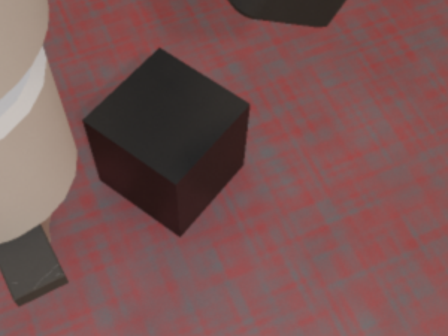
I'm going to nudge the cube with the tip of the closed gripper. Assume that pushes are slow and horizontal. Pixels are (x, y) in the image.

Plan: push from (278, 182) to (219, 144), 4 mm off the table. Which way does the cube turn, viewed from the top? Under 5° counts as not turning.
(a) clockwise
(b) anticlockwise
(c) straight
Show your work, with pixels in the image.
In the image, it goes mostly left.
The center of mass is at (170, 144). Projected to the push's height, it's at (172, 167).
The push's line passes above the center of mass.
Pushing left, above the center of mass, turns it counterclockwise.
Answer: b
